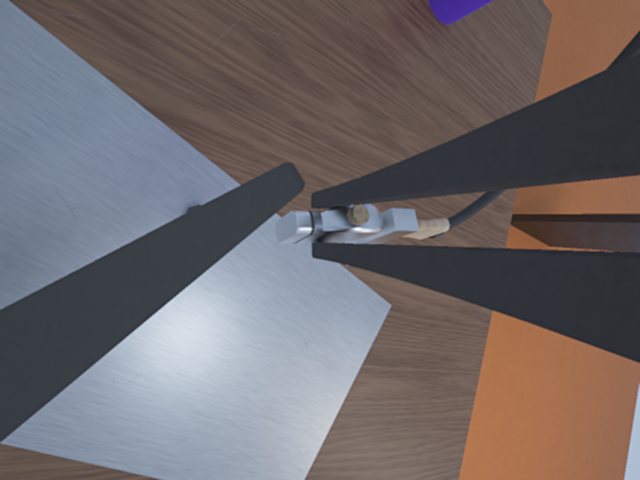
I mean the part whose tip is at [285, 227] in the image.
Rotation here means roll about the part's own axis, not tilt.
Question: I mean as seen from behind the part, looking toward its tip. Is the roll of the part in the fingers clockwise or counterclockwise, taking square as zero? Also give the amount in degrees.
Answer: clockwise, 15 degrees
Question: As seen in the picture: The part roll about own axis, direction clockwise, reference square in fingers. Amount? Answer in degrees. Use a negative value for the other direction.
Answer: -15
